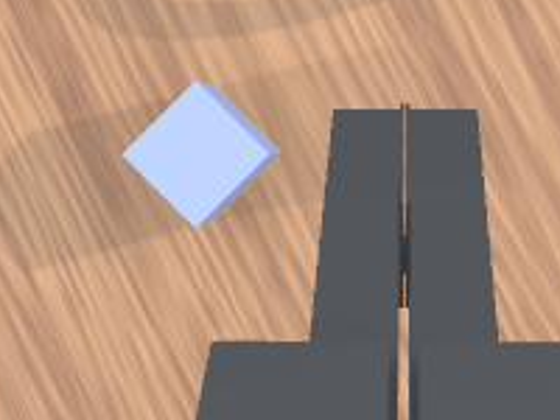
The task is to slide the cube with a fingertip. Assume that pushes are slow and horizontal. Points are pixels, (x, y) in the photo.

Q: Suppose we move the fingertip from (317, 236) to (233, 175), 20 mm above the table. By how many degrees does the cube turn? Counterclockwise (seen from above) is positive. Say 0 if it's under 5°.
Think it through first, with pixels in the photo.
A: In the photo, it goes mostly left.
The center of mass is at (205, 153).
The push's line passes through the center of mass.
Pushing left, through the center of mass, slides it with almost no turn.
Answer: 0
